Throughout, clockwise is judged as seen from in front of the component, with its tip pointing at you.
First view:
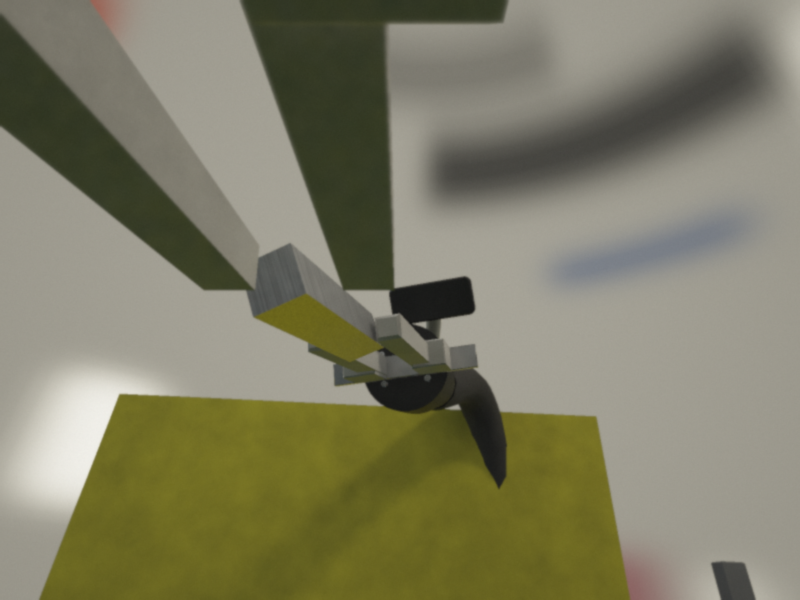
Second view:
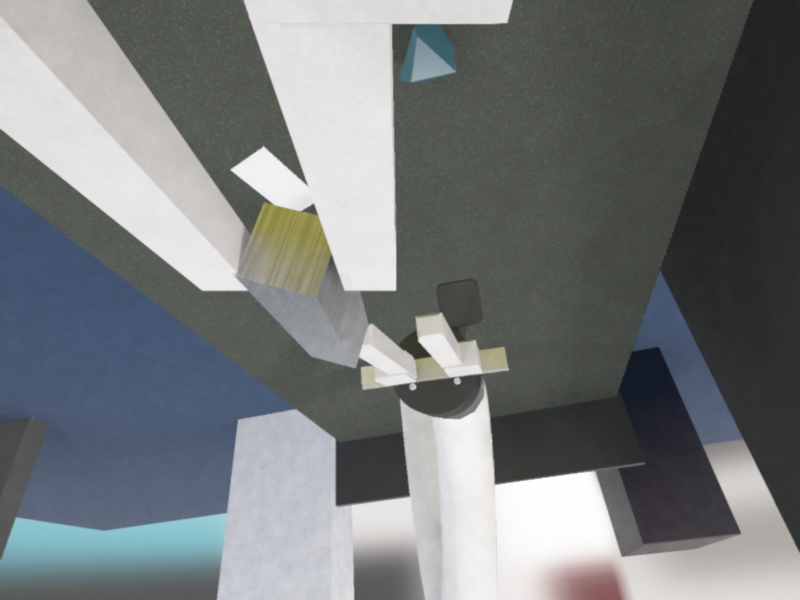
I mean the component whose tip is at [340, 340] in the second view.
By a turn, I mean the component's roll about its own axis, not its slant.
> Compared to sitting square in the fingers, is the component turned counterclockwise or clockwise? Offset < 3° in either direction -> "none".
Counterclockwise
